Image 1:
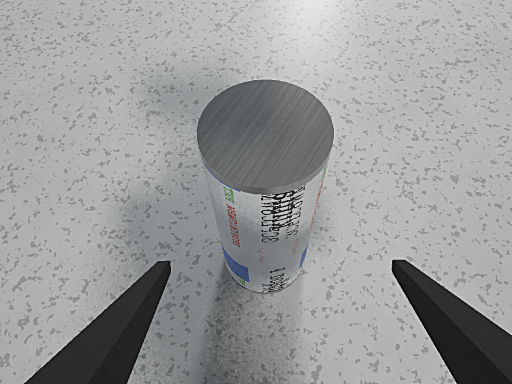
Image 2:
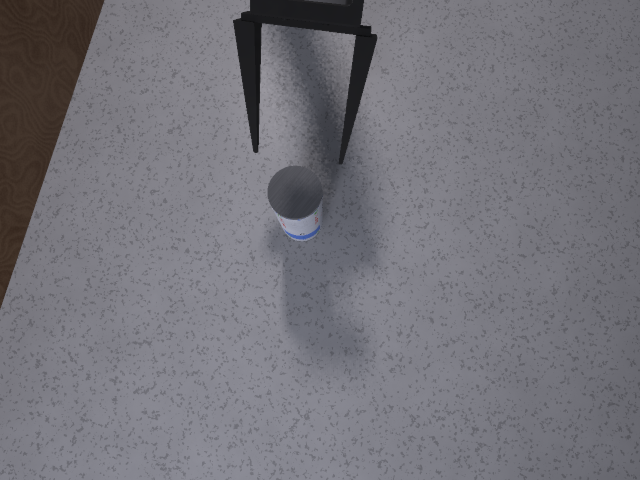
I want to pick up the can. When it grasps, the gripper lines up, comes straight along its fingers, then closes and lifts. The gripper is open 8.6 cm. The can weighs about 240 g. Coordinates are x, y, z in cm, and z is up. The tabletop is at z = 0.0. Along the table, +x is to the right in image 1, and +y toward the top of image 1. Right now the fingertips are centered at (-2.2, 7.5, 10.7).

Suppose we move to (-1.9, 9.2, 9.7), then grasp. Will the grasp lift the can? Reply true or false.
false

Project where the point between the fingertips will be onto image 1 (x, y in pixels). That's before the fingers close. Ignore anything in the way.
(286, 234)

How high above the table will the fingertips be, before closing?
9.7 cm

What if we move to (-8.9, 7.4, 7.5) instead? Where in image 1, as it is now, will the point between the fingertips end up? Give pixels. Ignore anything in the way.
(131, 291)

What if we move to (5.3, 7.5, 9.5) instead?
(464, 273)
